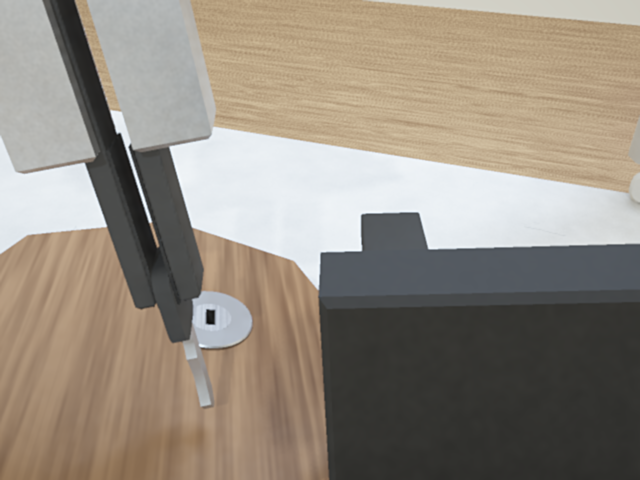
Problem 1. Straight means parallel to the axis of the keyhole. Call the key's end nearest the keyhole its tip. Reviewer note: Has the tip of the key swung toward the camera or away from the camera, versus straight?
The tip has swung 6.6° toward the camera.
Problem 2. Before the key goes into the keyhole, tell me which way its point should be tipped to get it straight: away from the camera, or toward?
Away
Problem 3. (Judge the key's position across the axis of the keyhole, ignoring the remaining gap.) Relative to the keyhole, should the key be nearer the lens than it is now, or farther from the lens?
Farther
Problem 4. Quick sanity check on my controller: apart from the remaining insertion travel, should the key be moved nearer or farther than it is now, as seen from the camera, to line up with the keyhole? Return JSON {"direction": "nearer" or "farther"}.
{"direction": "farther"}
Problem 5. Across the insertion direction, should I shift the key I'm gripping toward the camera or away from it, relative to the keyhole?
I should shift it away from the camera.
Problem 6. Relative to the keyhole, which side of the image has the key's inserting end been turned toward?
Right
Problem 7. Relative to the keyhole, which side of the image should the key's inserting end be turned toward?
Left
